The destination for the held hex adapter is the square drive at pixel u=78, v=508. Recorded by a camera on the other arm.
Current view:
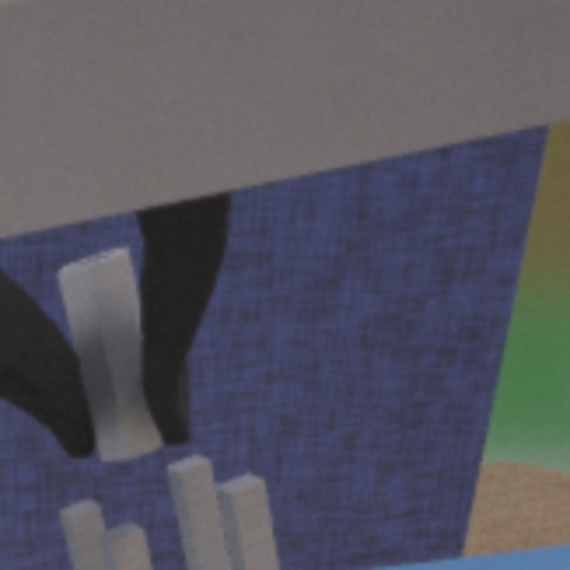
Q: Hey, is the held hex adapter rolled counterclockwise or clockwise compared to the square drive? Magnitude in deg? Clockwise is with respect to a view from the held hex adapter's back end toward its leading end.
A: 0°
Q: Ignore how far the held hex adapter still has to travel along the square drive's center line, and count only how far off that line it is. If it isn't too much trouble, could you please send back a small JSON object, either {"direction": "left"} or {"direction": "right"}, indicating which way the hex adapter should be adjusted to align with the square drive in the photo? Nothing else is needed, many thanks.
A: {"direction": "left"}
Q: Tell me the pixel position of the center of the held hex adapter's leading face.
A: (134, 448)
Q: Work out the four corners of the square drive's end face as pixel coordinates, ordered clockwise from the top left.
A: (58, 511), (88, 498), (100, 505), (69, 517)
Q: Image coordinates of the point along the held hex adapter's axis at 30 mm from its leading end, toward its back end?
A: (96, 276)
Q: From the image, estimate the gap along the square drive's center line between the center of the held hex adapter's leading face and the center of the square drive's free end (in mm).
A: 7.6 mm
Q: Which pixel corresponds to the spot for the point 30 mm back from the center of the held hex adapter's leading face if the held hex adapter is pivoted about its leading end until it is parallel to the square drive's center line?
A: (95, 276)
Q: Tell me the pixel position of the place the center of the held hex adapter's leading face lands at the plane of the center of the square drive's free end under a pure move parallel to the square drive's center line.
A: (142, 488)
